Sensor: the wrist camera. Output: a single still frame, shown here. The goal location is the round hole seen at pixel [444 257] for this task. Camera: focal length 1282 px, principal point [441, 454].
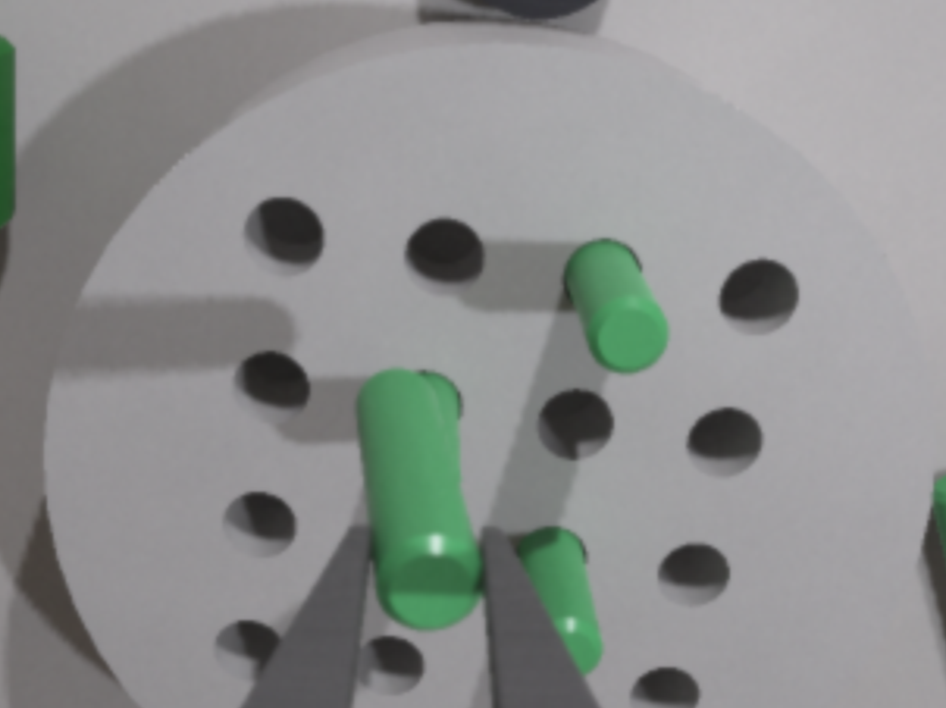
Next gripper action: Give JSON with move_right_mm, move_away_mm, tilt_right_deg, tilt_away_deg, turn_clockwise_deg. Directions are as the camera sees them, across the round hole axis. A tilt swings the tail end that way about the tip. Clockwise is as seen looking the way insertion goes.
{"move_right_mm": 6.4, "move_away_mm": -12.5, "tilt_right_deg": -6, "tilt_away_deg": 0, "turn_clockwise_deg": 0}
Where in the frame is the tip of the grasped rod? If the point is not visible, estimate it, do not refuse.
[395, 403]
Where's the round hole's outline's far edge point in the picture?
[442, 296]
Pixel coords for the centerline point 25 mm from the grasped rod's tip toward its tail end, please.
[409, 478]
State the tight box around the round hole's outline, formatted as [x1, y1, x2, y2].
[404, 217, 484, 296]
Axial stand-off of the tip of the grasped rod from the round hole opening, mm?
Can't tell exactly when looking along the axis: probably 20 to 41 mm. A look from the side would settle it.
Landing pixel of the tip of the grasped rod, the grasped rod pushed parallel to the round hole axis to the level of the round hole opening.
[401, 330]
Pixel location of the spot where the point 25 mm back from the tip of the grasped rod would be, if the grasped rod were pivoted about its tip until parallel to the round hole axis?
[389, 476]
